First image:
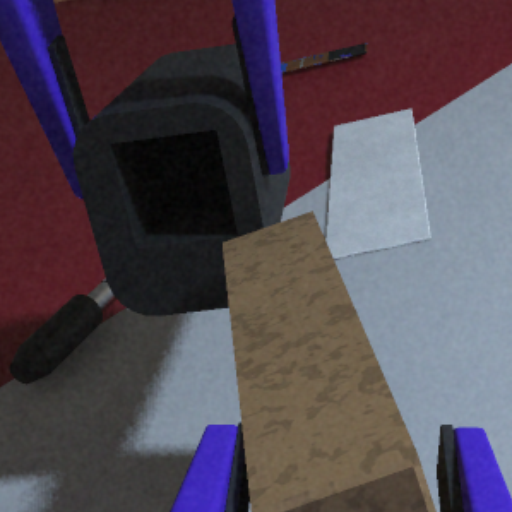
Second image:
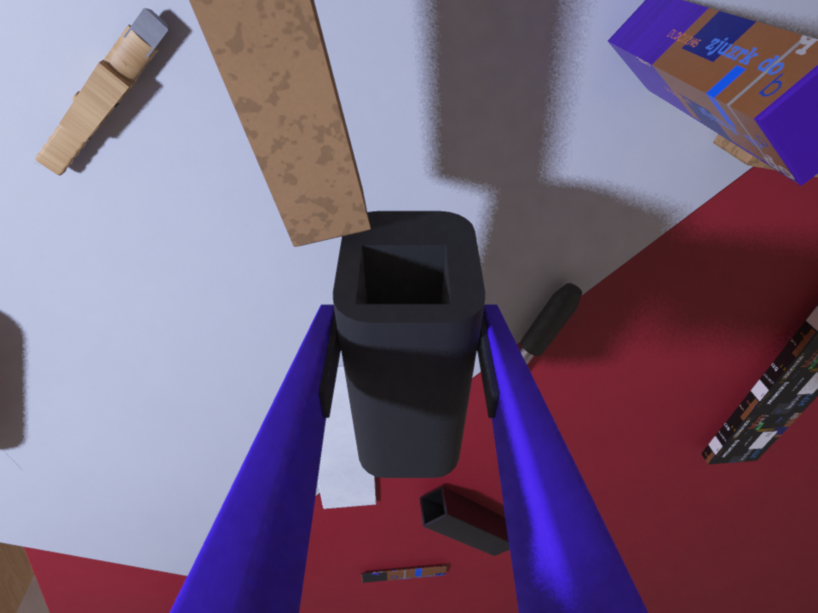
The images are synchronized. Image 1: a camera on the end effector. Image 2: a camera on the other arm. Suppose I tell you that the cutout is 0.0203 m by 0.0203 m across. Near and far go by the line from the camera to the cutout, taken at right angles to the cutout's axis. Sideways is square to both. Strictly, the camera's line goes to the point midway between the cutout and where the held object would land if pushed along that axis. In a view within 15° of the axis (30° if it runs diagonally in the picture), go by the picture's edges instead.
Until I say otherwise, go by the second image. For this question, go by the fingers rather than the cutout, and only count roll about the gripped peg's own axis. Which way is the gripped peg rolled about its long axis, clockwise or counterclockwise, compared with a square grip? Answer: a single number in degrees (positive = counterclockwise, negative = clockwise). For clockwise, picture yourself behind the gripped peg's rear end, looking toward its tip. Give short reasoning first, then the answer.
Across its tip, its midline runs from [298, 226] to [363, 211]
Square in the fingers, that would run from [300, 220] to [363, 217]
So it's rolled about 18° counterclockwise
So: 18
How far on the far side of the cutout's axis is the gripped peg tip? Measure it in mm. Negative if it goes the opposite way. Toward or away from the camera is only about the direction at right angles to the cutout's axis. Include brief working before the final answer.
The second image: tip at [331, 218], cutout at [403, 272]
The first image: tip at [283, 269], cutout at [175, 191]
Let g be the gap along the axis, d the offset away from the second image's camera, and s the offset to the right in the second image
s ≈ -16.0 mm
In the second image it looks 13.5 mm out along the axis: 0.75 g + 0.66 d + 0.07 s = 13.5
In the first image it looks 24.8 mm across the axis (right is positive): 0.74 d - 0.67 s = 24.8
Solving: g = 2.7 mm, d = 19.0 mm
So: 19.0
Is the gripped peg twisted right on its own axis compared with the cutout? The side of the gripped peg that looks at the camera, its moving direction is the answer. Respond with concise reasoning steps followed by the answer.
Across its tip, its midline runs from [298, 226] to [363, 211]
Matched to the cutout, that would run from [298, 223] to [363, 214]
So it's rolled about 10° right
So: Yes
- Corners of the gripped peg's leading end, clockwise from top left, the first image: [227, 244], [309, 215], [335, 292], [257, 320]
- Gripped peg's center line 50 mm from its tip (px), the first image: [312, 374]
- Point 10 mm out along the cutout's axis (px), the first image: [166, 206]
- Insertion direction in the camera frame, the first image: [-0.01, -0.52, 0.85]
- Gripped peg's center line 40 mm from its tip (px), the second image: [272, 43]
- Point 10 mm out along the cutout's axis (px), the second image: [403, 237]
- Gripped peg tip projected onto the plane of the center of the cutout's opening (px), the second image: [332, 228]
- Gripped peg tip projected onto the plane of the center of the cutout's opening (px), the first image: [283, 264]
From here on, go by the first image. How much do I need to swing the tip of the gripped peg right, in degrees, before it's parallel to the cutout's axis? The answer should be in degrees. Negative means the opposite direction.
7
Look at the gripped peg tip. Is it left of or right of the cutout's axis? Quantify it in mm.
Right, 24.2 mm
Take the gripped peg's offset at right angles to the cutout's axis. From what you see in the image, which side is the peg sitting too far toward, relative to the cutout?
The right
